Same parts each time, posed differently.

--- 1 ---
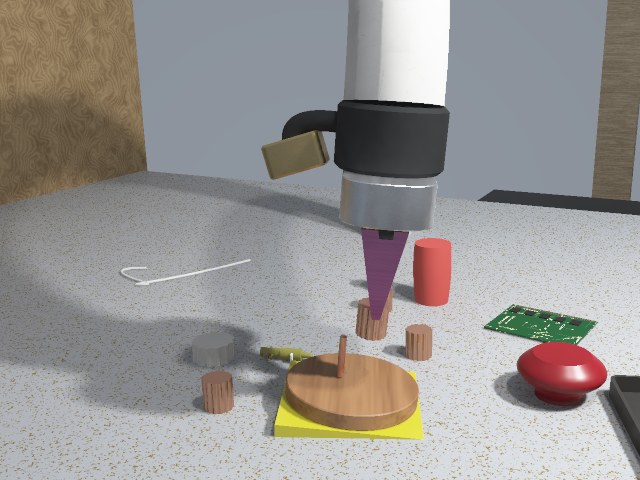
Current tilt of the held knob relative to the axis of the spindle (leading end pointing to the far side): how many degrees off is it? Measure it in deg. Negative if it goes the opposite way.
+3
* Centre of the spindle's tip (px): (343, 335)
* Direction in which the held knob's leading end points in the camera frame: [-0.08, 0.94, 0.33]

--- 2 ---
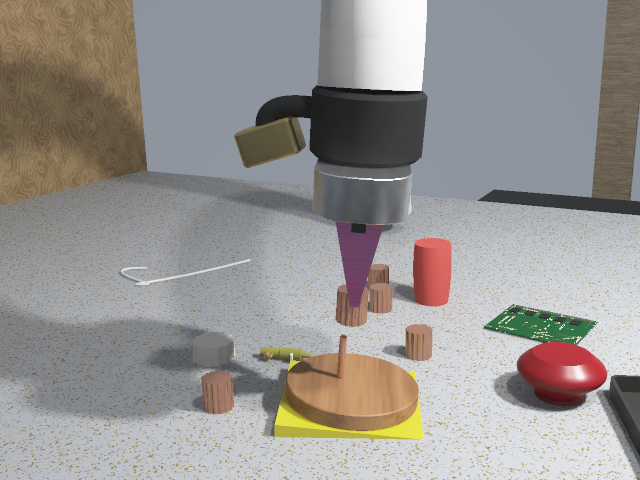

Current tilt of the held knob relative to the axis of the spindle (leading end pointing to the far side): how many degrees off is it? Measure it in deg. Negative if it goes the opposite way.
+3
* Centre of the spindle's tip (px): (343, 335)
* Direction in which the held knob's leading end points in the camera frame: [-0.05, 0.95, 0.32]

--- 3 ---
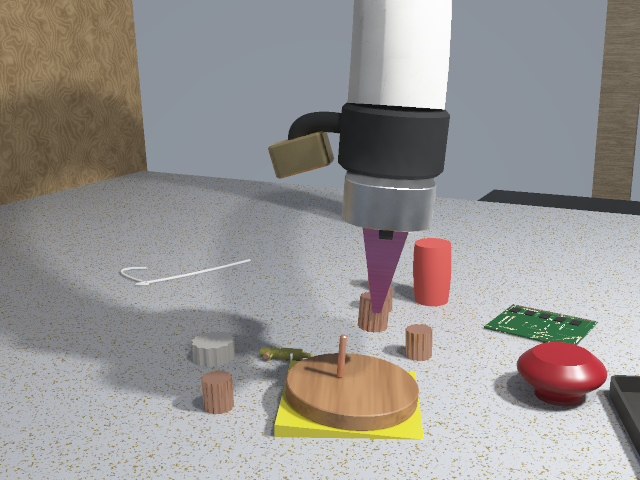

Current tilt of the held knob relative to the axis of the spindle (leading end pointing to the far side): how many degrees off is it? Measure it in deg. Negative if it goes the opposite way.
0
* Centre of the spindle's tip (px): (343, 335)
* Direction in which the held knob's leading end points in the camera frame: [-0.07, 0.96, 0.28]

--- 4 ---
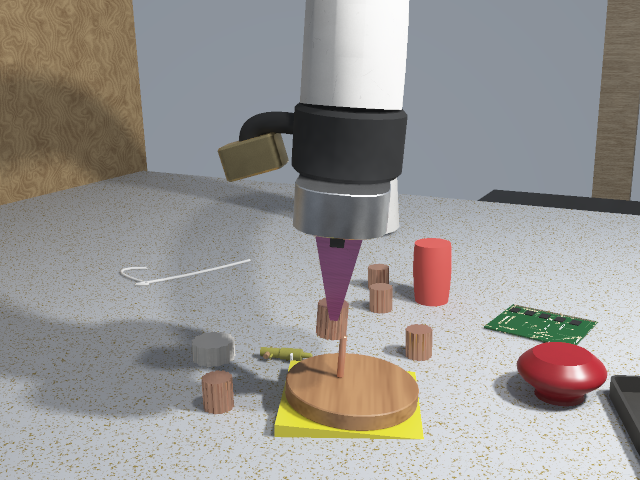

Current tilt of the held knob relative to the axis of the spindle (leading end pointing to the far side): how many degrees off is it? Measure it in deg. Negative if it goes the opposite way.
+2
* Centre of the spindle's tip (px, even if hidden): (343, 335)
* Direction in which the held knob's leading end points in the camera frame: [-0.07, 0.95, 0.30]

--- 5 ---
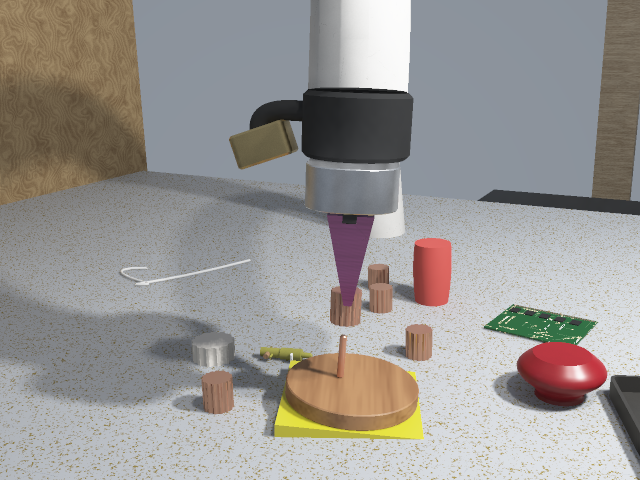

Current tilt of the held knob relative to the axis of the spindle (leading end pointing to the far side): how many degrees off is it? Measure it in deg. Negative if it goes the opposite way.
-2
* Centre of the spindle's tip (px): (343, 335)
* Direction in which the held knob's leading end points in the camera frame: [-0.04, 0.97, 0.23]
